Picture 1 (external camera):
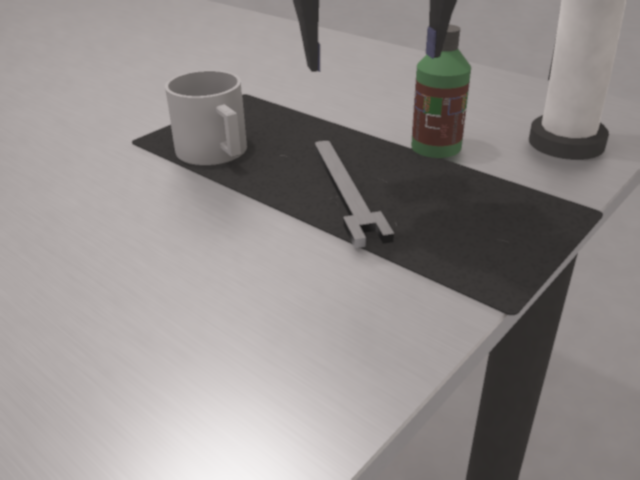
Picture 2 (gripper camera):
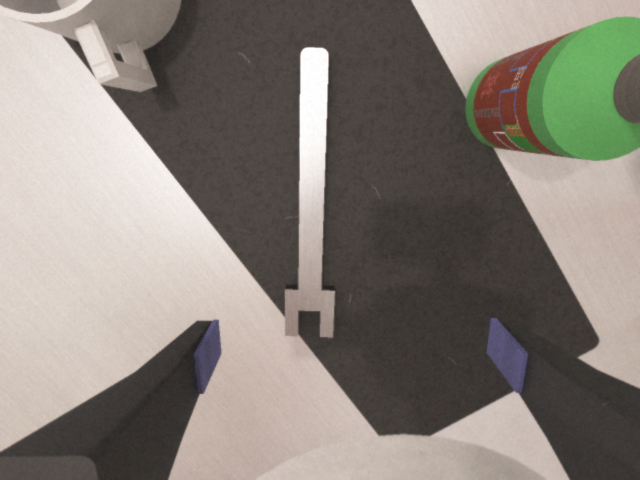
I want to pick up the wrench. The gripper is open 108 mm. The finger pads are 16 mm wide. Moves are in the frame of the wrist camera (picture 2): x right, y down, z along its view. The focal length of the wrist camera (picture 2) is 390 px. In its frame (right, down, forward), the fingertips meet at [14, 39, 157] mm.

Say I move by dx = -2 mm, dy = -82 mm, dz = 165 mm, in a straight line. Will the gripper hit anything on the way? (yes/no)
yes

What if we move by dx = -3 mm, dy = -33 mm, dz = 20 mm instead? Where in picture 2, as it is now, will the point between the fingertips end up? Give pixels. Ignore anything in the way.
[343, 252]

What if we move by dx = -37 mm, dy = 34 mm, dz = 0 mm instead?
[261, 418]
